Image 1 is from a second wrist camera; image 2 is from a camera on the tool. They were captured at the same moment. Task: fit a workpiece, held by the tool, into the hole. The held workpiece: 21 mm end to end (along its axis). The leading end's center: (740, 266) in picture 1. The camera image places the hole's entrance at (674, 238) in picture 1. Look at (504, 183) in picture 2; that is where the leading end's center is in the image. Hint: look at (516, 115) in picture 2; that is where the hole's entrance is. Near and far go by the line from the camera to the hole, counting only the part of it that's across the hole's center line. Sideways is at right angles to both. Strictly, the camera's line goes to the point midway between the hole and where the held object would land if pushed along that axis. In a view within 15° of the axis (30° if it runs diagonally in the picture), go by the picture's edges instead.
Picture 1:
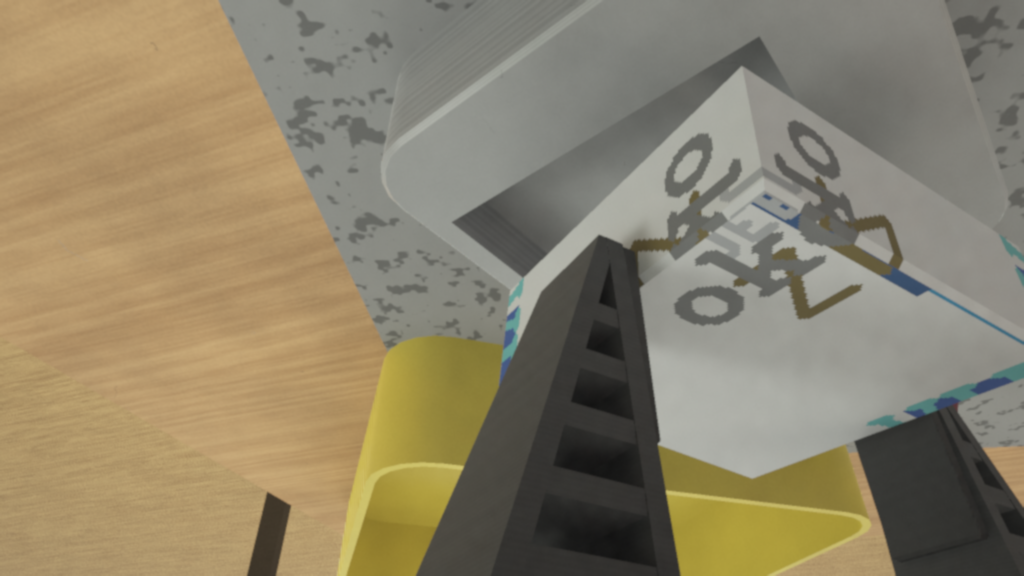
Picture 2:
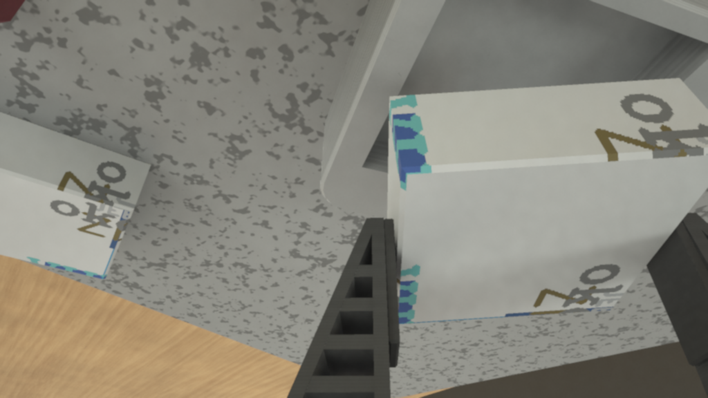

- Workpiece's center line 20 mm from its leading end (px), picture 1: (755, 371)
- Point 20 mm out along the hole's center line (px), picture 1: (690, 326)
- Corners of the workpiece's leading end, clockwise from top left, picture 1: (517, 286), (741, 70), (1006, 243), (739, 381)
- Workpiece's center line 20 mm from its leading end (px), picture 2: (529, 252)
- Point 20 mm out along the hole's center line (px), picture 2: (536, 179)
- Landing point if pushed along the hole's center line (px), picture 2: (494, 145)
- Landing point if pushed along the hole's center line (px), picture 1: (725, 211)

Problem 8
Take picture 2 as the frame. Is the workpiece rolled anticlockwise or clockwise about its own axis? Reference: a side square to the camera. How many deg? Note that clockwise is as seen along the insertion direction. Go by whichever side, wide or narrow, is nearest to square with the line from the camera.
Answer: Clockwise, 23.9°

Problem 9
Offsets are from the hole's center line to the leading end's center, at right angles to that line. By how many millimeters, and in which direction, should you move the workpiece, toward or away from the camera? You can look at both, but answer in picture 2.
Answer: 8 mm toward the camera

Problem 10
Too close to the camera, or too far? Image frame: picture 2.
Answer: Too far.

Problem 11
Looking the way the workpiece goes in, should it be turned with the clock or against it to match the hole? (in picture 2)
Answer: With it

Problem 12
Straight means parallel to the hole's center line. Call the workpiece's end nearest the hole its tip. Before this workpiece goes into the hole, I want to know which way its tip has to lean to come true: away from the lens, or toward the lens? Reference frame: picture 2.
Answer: Toward the lens

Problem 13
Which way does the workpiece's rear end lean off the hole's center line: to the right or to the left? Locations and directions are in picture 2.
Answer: Right

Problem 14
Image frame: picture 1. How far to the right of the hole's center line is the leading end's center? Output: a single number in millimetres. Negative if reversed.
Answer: 10

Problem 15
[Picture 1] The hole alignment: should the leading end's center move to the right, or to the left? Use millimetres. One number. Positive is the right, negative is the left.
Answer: -10
